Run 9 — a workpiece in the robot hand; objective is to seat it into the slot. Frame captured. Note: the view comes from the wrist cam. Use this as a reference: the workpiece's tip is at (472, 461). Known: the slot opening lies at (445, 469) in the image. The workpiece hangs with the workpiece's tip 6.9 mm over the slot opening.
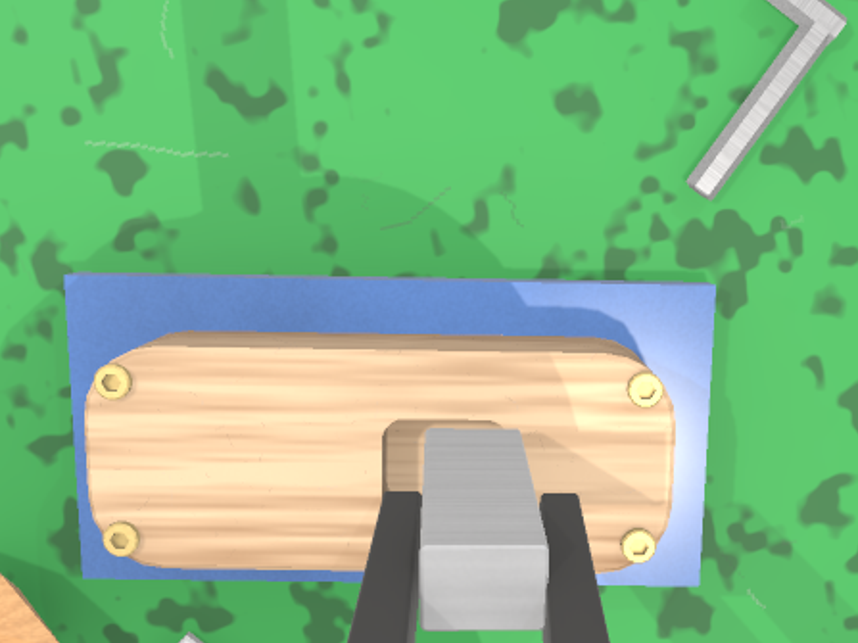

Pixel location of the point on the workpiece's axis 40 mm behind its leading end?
(481, 562)
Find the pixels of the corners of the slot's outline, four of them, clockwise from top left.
(381, 418), (509, 420), (507, 518), (382, 517)
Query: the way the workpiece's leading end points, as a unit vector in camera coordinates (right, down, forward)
[-0.05, -0.28, 0.96]
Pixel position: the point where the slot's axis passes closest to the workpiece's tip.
(443, 479)
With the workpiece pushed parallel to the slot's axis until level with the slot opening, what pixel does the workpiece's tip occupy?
(473, 451)
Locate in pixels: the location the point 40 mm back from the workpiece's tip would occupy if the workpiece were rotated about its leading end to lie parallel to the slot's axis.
(469, 538)
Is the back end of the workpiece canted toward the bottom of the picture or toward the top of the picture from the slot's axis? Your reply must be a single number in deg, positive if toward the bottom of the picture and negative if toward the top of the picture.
4
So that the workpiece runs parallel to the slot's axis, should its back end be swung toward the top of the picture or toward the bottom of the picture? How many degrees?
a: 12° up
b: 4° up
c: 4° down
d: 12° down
b
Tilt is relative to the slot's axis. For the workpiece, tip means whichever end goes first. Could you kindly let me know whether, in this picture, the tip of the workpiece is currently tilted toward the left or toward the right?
The tip is tilted toward the left.
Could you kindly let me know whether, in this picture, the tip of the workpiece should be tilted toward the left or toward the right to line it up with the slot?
The tip should be tilted toward the right.
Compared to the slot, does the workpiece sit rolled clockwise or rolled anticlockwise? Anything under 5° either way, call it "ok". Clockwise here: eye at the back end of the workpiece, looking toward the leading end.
ok
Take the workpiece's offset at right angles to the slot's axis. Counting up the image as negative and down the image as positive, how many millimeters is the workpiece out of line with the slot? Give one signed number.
-3.0 mm
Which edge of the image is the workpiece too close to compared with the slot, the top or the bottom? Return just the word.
top
